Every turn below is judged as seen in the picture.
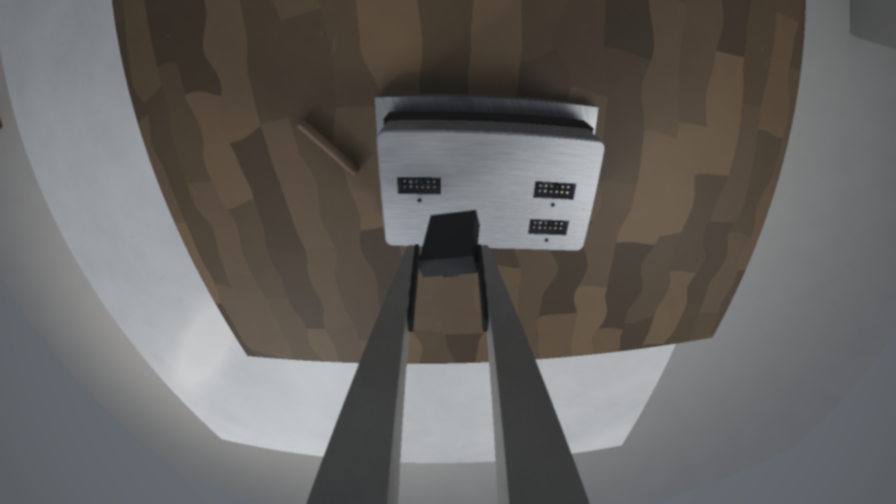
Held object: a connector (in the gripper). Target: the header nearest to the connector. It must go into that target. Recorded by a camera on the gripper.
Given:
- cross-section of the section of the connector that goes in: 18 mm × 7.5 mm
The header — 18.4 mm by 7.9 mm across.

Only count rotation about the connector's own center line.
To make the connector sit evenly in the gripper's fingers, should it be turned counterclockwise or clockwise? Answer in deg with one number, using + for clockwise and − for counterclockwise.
+14
